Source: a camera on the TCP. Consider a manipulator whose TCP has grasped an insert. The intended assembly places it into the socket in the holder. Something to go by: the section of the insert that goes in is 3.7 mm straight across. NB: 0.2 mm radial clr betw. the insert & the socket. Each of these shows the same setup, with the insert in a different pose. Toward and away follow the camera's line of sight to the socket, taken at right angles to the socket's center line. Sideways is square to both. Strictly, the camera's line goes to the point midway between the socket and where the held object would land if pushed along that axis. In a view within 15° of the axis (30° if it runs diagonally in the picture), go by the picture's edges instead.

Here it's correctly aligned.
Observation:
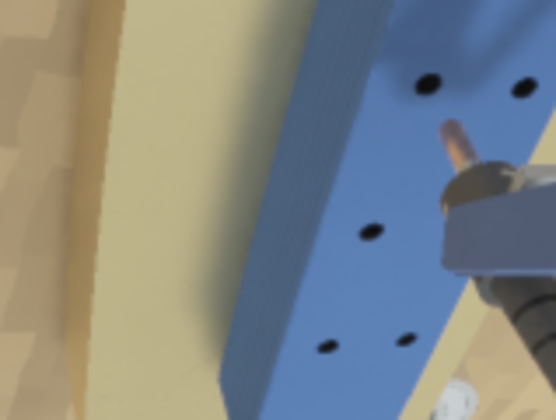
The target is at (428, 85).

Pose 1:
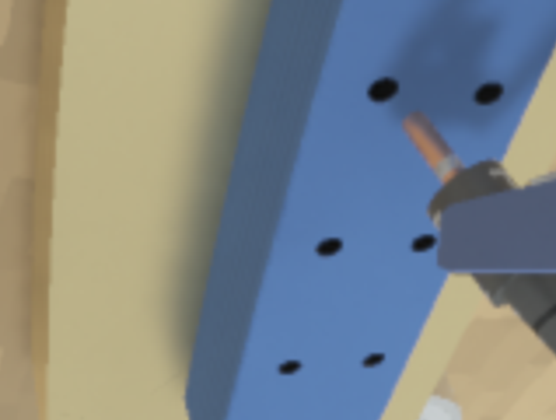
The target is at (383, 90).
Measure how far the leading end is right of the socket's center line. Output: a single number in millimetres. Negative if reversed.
+2

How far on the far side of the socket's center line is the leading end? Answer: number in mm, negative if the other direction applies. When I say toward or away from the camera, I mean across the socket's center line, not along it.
+2

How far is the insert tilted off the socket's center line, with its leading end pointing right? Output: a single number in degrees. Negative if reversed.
-11
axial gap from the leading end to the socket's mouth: 5 mm

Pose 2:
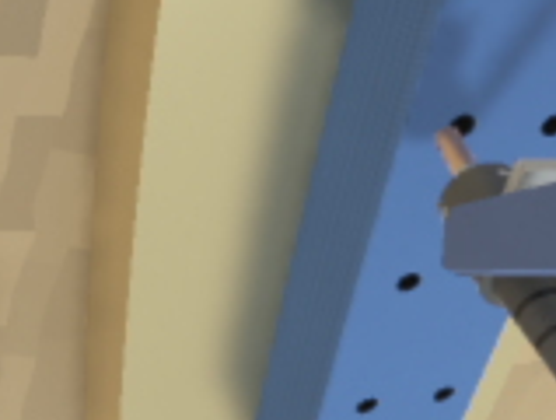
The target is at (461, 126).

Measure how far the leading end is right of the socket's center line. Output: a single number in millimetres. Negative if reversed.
-3

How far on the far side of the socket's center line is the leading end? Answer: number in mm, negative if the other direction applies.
-5

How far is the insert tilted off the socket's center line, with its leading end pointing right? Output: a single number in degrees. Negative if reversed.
+3
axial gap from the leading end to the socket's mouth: 4 mm

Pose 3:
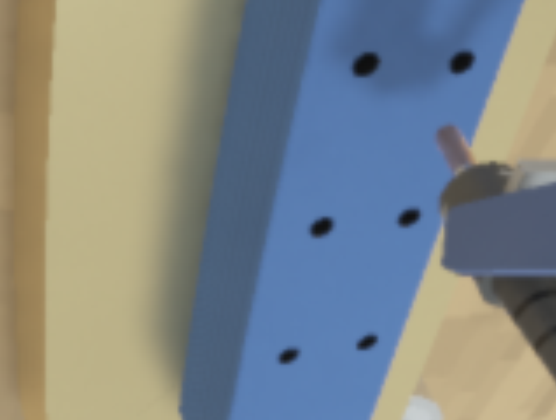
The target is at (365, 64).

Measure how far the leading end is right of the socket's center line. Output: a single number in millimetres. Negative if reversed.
+4

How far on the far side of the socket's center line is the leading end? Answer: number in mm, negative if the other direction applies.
+7

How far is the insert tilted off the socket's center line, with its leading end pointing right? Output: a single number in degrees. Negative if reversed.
+5
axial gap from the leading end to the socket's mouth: 14 mm

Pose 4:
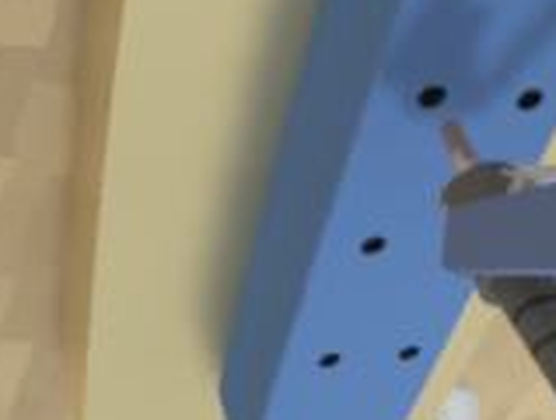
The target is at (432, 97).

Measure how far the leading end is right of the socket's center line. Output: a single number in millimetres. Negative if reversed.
0

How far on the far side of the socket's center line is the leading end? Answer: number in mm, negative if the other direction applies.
+1

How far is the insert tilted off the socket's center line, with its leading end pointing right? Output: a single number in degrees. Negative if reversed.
0
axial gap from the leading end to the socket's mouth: 6 mm

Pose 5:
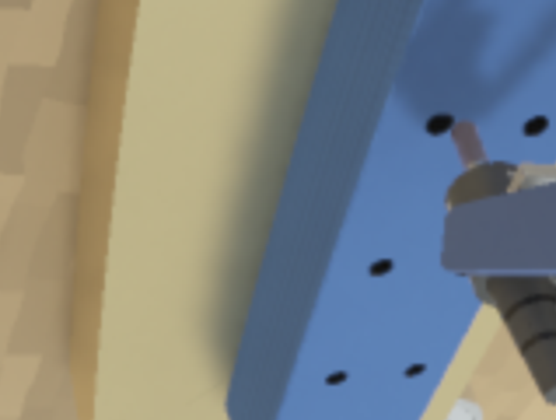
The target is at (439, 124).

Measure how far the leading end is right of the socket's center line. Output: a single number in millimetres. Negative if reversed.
+3

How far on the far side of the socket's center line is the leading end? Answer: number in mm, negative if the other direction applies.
-2

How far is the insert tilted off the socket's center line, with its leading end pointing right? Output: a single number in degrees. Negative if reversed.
+4
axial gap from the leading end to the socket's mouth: 4 mm

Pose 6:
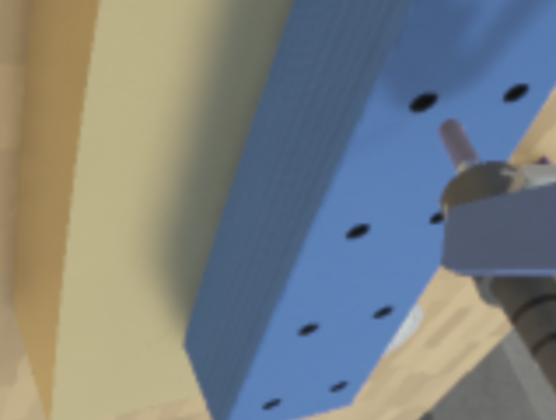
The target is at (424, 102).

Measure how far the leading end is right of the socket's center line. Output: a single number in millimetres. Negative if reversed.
+1

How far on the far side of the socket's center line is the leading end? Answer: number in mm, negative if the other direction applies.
+1

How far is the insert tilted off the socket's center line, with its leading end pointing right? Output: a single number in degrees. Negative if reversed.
+2
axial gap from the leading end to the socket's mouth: 5 mm

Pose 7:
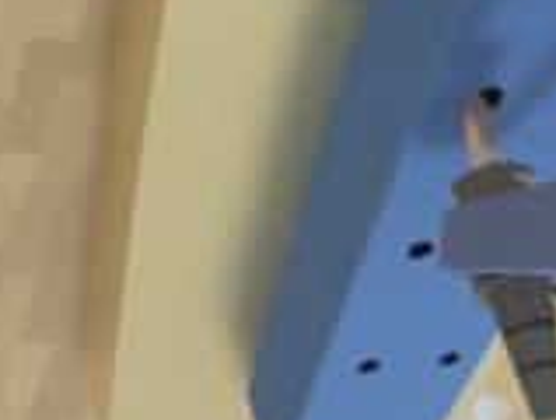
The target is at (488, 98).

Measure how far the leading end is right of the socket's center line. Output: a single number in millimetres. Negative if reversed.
-2

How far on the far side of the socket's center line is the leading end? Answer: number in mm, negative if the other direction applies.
-2

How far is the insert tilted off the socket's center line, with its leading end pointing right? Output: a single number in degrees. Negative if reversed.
+11
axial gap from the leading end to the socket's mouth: 1 mm
